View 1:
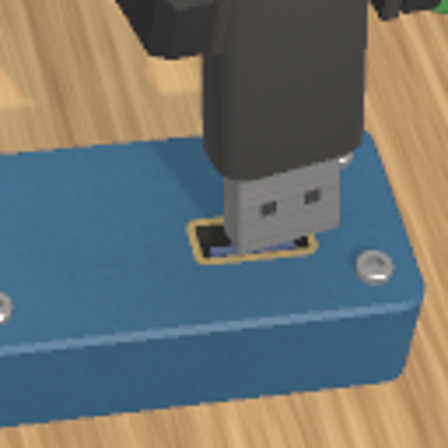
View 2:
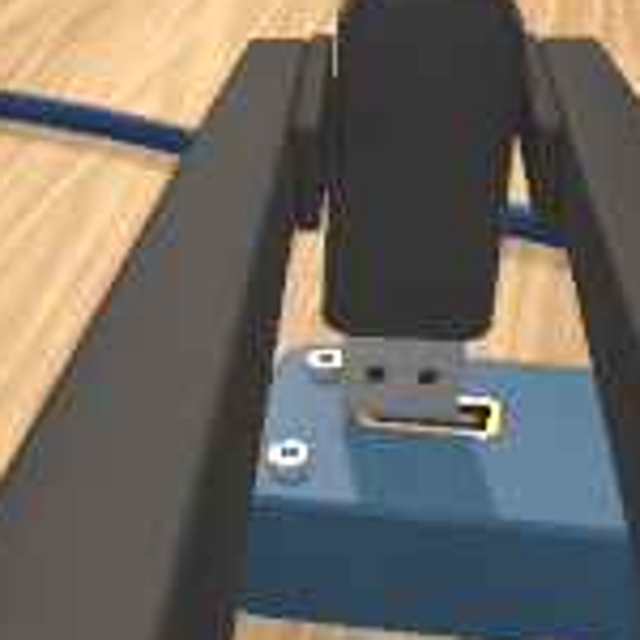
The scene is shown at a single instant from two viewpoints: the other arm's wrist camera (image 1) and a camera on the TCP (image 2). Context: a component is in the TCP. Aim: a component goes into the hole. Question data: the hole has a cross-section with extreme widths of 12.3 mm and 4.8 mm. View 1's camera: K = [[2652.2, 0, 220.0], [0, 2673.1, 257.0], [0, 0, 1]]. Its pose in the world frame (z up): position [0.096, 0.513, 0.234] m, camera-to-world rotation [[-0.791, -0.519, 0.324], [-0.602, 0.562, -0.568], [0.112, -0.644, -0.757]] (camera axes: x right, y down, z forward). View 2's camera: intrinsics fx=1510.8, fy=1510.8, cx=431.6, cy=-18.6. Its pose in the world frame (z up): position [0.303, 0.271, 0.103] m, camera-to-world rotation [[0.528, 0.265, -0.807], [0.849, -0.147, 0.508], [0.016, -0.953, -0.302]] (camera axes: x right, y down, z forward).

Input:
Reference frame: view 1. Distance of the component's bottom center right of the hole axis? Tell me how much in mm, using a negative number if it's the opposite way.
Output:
3.1

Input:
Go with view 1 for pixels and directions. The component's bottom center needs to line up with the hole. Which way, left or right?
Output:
left

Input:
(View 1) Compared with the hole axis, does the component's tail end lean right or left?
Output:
left

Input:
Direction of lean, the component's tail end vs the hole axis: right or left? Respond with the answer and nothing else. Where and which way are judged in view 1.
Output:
left

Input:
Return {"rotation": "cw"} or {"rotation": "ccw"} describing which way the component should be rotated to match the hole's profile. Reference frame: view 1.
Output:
{"rotation": "cw"}

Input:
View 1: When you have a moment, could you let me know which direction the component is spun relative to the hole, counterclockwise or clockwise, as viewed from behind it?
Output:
Counterclockwise

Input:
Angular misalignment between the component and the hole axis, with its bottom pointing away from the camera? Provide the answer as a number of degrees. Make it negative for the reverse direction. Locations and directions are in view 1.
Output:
-7

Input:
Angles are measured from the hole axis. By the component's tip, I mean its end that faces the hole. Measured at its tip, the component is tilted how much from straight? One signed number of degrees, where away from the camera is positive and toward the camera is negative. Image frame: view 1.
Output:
-7°

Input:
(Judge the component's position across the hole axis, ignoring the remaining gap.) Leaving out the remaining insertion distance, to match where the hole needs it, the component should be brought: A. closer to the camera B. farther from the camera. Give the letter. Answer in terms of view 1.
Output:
A

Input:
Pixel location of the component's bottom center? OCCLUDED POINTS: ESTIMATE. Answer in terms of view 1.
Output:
[281, 229]

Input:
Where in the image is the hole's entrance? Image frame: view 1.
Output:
[252, 237]

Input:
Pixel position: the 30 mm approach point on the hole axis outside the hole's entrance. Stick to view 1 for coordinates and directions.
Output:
[287, 45]

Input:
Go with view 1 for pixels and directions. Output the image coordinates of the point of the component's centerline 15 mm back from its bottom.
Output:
[283, 123]

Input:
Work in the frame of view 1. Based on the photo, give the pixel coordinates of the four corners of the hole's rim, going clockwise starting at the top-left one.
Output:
[193, 226], [300, 215], [310, 248], [203, 259]

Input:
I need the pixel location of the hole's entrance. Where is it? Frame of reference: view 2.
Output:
[430, 413]

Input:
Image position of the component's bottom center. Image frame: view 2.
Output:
[398, 403]

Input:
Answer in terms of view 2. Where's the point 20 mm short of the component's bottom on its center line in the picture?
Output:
[412, 245]

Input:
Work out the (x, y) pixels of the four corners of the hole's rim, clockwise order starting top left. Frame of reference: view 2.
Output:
[375, 394], [492, 405], [487, 432], [367, 420]

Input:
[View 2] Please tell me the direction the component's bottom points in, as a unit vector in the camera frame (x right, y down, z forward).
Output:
[-0.08, 0.89, 0.45]

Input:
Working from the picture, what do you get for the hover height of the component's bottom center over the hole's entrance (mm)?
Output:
0.8

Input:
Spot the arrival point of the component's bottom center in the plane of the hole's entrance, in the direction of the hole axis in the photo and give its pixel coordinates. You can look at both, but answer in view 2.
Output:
[398, 410]

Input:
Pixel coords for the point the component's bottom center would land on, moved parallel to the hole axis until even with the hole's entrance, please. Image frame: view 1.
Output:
[280, 234]

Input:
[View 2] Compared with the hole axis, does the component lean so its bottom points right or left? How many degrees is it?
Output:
3° left

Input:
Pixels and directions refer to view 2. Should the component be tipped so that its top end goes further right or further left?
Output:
left
